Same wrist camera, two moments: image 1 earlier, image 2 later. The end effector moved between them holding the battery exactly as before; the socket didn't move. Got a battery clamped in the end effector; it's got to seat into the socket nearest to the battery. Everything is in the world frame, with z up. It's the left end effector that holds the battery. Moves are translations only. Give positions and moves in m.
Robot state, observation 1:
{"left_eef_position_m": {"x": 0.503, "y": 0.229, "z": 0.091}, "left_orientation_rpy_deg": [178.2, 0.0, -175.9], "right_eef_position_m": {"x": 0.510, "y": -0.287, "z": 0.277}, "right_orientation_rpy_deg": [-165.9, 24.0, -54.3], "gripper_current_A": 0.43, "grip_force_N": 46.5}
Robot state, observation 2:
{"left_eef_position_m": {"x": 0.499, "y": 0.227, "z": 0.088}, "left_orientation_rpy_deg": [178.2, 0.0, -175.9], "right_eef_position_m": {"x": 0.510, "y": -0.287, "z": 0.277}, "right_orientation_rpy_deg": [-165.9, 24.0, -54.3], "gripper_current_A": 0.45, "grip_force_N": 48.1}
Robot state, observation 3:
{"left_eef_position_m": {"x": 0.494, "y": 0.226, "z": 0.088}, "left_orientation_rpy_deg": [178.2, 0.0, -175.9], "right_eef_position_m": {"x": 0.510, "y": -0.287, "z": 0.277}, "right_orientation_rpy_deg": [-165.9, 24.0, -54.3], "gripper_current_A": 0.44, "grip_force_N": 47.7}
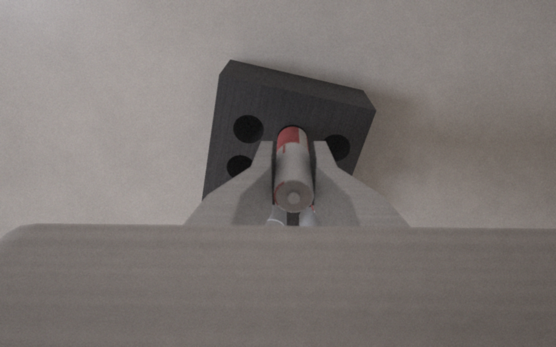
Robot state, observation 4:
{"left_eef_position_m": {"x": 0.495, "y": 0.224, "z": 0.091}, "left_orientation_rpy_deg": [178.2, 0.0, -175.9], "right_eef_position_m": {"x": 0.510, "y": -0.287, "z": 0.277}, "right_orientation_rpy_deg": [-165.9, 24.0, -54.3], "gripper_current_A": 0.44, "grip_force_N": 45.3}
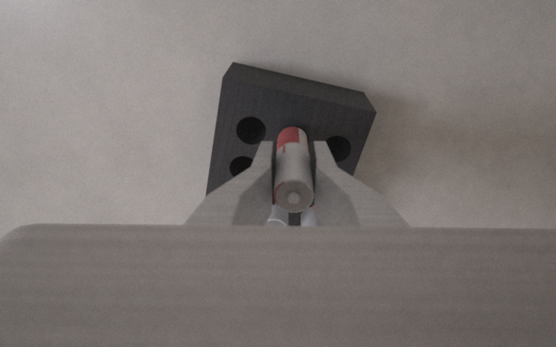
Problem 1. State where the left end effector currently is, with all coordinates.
{"x": 0.495, "y": 0.224, "z": 0.091}
